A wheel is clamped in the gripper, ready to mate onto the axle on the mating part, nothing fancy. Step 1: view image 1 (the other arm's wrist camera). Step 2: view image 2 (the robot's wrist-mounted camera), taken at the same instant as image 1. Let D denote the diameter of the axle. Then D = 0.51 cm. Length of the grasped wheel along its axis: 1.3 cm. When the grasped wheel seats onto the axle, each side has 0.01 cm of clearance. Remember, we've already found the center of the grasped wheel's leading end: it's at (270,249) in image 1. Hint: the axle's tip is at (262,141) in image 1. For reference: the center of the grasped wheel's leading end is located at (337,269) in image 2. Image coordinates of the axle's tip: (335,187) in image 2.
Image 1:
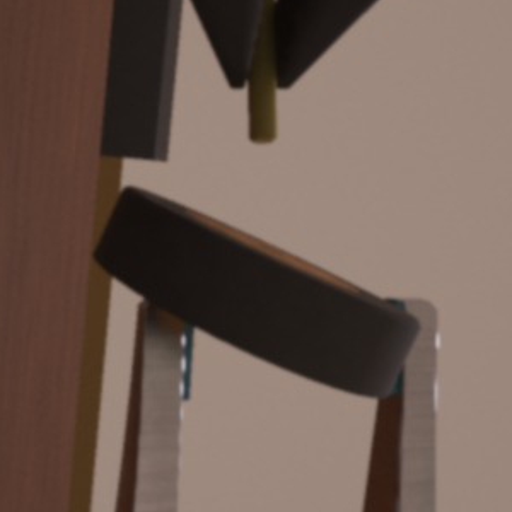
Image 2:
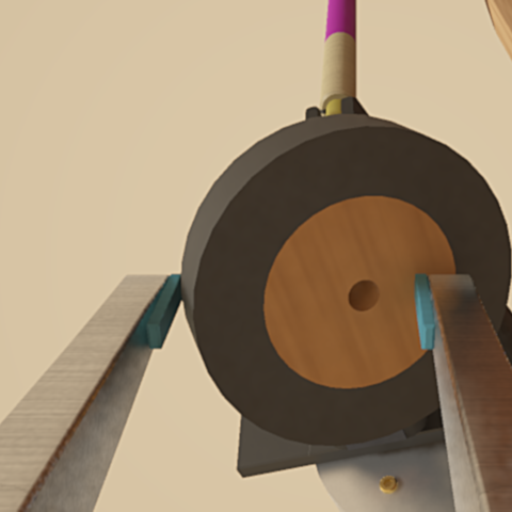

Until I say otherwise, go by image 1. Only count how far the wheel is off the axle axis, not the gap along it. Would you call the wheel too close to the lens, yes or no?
Yes

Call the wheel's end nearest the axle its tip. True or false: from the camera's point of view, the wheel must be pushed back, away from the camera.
True

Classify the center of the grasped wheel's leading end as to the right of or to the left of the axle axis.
Right

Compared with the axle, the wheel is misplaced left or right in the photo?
Right

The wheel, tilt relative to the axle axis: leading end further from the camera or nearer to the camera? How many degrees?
Nearer, 8 deg

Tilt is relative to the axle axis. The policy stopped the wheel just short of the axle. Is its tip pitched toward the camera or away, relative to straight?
Its tip is pitched toward the camera.

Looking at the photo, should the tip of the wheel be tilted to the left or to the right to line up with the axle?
To the left.

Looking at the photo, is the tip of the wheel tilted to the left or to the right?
To the right.
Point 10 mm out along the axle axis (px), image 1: (263,197)
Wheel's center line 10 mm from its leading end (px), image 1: (244,303)
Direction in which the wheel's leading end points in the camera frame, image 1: [0.42, -0.91, -0.07]
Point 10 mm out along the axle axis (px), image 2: (333,217)
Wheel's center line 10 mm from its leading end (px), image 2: (358,289)
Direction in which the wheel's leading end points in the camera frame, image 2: [-0.35, -0.31, 0.88]
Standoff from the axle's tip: 19.4 mm
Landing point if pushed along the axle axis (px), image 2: (339,206)
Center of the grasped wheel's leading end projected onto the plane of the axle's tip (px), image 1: (268,135)

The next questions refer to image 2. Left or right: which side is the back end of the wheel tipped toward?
Right

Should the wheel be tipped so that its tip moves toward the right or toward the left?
Its tip should move toward the right.
